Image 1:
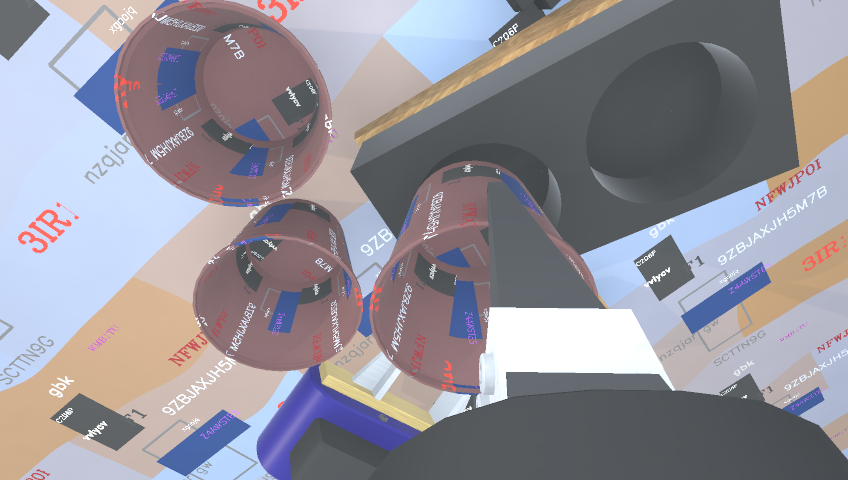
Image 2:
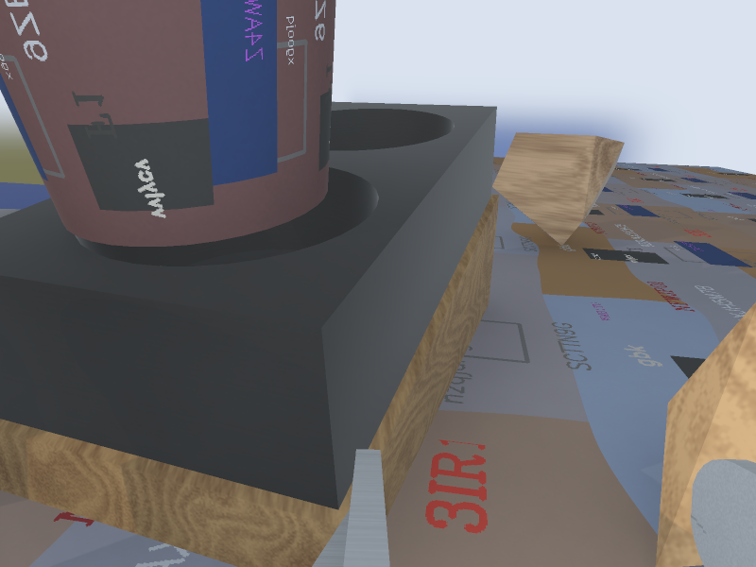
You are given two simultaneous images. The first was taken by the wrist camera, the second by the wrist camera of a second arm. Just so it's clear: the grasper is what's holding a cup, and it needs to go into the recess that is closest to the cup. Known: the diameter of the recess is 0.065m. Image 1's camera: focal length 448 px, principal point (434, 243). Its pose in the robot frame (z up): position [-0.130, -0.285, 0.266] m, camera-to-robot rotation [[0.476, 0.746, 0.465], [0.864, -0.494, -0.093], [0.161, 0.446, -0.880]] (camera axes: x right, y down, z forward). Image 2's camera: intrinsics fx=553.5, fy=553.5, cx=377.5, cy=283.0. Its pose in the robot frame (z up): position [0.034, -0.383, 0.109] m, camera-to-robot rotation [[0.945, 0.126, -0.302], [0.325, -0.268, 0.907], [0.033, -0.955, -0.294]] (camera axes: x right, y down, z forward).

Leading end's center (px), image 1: (471, 218)
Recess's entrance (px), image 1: (487, 213)
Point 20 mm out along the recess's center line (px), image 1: (491, 237)
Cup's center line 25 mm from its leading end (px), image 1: (474, 249)
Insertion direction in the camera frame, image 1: [0.01, -0.53, 0.84]
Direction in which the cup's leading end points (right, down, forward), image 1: [0.01, -0.53, 0.84]
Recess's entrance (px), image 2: (234, 202)
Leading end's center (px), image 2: (202, 195)
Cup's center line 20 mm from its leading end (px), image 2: (183, 97)
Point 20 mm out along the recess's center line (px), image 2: (219, 111)
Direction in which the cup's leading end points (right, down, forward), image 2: [0.03, 0.88, 0.47]
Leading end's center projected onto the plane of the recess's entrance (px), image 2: (205, 211)
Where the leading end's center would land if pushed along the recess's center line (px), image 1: (470, 214)
